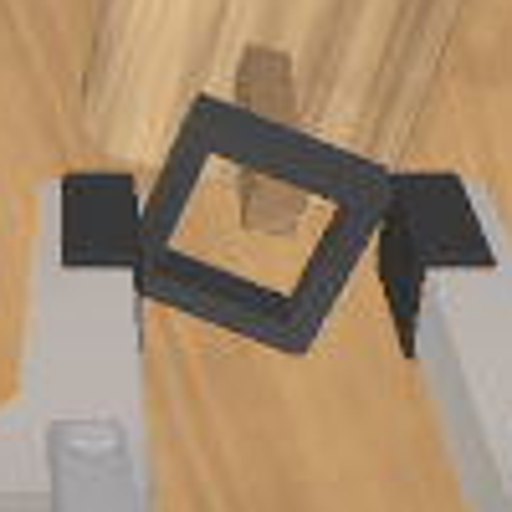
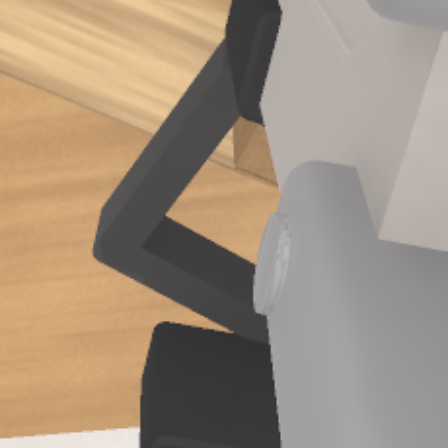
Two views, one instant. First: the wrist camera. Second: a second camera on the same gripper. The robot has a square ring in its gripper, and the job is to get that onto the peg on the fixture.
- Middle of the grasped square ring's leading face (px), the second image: [268, 186]
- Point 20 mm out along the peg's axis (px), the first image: [283, 304]
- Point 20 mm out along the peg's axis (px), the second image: [294, 272]
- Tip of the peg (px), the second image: [279, 156]
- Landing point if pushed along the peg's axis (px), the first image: [252, 208]
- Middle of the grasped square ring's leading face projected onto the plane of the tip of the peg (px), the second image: [268, 180]
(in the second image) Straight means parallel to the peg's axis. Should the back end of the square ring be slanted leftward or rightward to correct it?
It should be slanted rightward.
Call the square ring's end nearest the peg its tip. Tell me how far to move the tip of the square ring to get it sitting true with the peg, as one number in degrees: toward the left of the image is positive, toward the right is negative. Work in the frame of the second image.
3.1°
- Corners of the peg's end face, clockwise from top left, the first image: [260, 189], [303, 199], [289, 235], [247, 225]
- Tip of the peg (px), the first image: [275, 212]
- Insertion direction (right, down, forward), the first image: [0.07, -0.52, 0.85]
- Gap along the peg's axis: 1 mm
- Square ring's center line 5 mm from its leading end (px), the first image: [250, 233]
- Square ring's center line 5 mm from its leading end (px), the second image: [269, 216]
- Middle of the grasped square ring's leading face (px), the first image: [252, 213]
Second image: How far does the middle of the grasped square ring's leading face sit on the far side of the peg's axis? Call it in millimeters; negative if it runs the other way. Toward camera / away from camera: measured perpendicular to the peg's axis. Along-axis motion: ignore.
2
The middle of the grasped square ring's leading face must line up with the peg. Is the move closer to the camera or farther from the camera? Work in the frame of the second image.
Closer
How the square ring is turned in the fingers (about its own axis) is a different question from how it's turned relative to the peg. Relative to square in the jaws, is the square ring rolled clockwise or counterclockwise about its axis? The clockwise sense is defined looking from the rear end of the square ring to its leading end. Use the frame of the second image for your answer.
Clockwise
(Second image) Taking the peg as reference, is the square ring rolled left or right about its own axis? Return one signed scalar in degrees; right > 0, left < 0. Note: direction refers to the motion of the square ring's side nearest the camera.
7.1
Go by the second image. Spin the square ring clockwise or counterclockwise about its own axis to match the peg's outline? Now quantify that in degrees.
Counterclockwise, 7.1 deg
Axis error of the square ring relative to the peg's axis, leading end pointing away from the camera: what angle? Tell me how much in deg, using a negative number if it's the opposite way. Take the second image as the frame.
-3.9
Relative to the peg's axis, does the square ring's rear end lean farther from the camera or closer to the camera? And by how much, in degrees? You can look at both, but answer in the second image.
Farther, 3.9 deg
